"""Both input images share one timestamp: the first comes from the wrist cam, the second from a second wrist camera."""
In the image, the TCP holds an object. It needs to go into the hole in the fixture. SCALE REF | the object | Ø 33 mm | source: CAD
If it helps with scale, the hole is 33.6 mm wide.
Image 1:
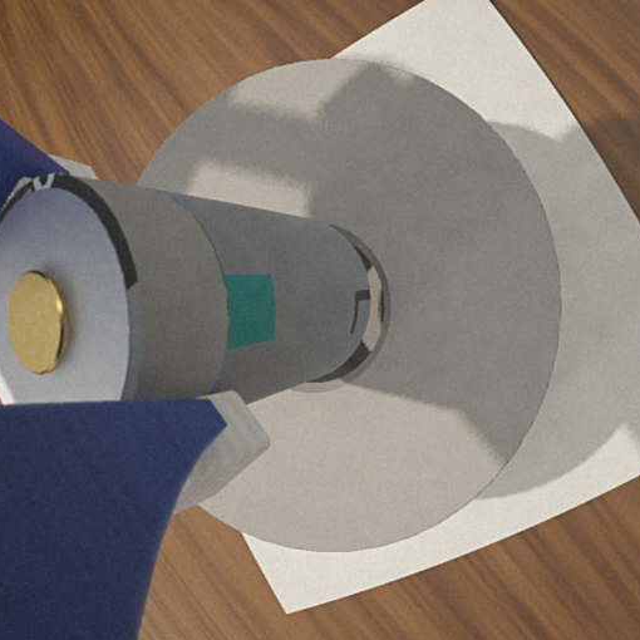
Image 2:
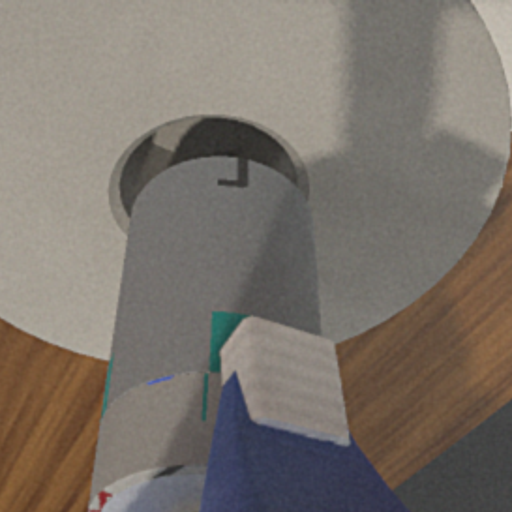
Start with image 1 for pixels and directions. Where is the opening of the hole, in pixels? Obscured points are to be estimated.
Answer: [307, 307]

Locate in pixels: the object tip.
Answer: [295, 298]

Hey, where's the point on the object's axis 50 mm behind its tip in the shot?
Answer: [109, 315]

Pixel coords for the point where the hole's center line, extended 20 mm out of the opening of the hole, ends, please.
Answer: [263, 306]

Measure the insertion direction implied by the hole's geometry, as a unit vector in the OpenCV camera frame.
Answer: [0.30, 0.00, 0.95]

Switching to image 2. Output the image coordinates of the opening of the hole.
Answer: [209, 196]

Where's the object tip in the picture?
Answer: [222, 228]

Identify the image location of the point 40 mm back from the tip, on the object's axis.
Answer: [214, 406]

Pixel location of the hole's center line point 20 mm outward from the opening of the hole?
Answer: [214, 271]

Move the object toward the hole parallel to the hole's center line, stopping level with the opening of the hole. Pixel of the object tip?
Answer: [219, 197]

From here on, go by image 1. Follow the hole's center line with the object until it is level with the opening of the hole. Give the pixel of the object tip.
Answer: [312, 300]

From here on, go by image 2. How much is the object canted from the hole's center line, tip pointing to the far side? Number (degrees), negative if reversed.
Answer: 1

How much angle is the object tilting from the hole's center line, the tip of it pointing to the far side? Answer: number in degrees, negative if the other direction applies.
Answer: 1

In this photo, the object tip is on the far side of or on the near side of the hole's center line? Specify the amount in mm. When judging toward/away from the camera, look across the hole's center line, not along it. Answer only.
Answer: Far side, 0.5 mm

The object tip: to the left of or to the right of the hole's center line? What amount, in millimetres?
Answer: Right, 1.9 mm

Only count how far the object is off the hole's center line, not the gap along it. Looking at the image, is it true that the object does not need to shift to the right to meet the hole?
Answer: Yes

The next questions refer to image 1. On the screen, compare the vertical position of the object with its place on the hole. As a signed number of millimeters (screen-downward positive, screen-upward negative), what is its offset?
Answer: -1.6 mm
